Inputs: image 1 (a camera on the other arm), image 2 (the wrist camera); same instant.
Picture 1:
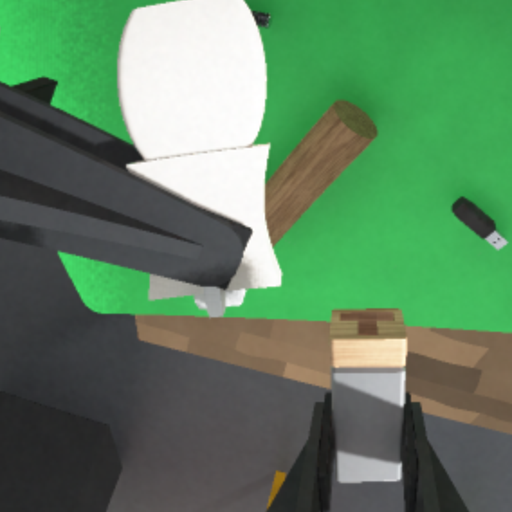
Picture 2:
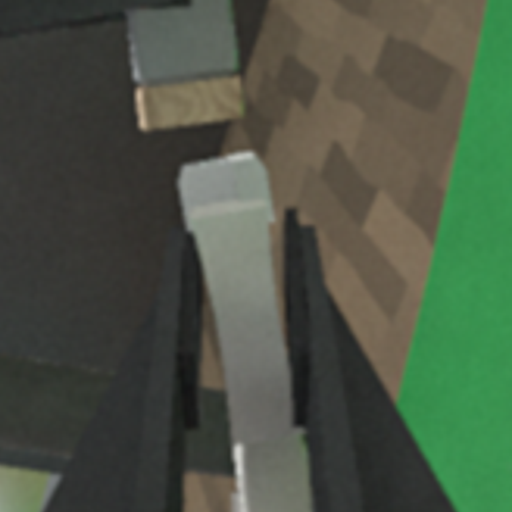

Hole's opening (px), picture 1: [367, 323]
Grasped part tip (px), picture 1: [219, 309]
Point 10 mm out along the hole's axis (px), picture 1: [367, 279]
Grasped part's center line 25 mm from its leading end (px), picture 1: [203, 194]
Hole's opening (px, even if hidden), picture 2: [190, 121]
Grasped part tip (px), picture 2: [218, 160]
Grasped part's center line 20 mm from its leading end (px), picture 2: [244, 309]
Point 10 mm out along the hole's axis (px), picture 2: [198, 181]
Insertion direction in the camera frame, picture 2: [-0.12, -0.99, -0.12]
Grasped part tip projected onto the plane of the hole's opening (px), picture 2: [215, 130]
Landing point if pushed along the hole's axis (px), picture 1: [221, 325]
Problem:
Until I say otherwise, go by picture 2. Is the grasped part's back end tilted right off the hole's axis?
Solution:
Yes
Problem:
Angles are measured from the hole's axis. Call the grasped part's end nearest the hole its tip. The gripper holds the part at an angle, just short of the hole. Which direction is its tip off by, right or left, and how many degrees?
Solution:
Left, 3 degrees
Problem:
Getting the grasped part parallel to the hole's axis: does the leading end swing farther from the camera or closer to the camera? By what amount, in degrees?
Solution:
2 degrees closer
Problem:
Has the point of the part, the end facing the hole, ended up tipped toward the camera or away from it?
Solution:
Away from it
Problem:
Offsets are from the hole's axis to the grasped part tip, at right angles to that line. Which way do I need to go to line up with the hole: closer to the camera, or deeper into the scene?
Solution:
Deeper into the scene.
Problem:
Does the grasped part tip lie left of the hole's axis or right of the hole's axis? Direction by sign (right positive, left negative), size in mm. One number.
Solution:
3.3
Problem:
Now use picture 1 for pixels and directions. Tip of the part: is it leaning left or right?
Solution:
Right.
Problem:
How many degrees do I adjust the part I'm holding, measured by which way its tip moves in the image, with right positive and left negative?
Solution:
-2°
